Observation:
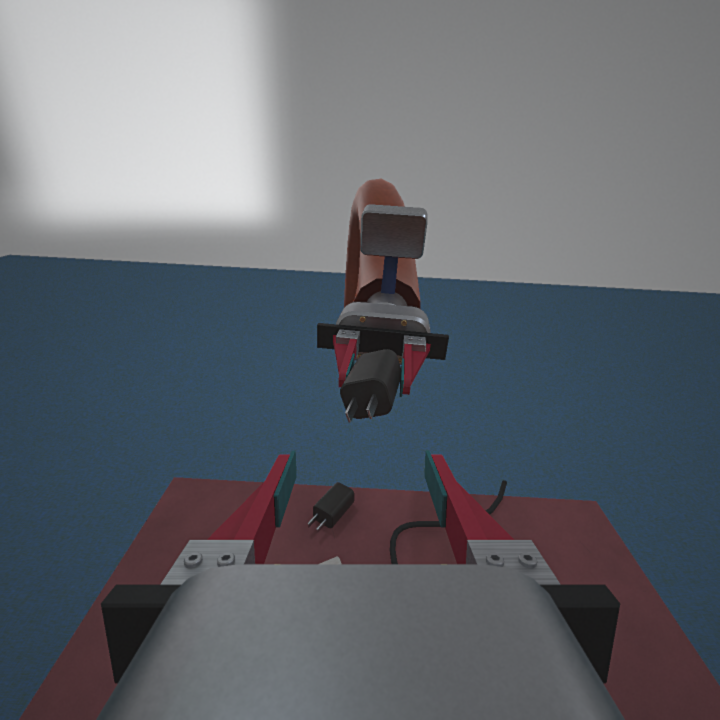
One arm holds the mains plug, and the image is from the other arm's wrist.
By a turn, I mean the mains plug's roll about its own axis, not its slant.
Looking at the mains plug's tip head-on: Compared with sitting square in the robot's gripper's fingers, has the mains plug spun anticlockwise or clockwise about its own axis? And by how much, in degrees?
anticlockwise, 21 degrees
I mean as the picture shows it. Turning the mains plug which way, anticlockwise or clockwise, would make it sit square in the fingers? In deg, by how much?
clockwise, 21 degrees
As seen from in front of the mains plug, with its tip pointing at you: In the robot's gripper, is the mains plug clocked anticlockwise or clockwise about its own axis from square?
anticlockwise
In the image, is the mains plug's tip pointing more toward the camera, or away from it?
toward
